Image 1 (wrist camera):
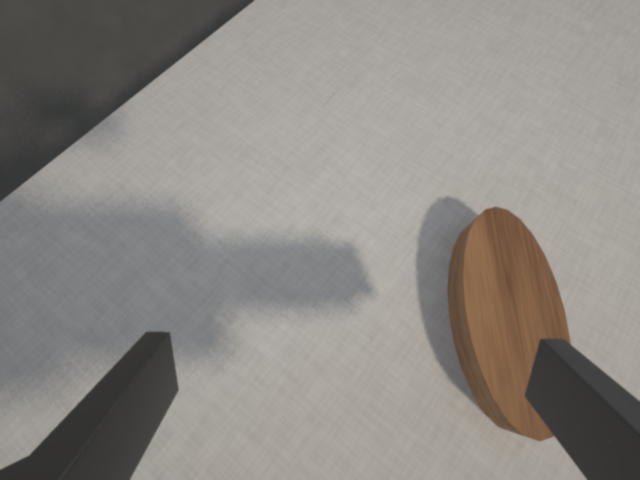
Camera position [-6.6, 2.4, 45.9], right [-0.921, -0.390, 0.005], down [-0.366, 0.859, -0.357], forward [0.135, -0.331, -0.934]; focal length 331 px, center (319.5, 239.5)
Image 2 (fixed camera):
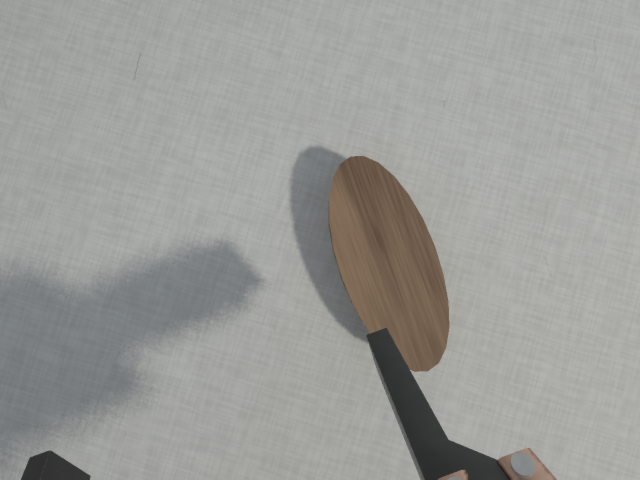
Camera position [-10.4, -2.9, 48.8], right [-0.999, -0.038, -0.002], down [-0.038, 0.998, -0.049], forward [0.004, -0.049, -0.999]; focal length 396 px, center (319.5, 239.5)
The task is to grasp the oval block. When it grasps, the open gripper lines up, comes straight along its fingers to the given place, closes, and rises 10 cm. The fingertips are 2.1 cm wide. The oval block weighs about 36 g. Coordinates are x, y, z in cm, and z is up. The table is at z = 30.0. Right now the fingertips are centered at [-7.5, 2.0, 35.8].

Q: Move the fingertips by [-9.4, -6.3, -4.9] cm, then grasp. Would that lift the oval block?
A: No
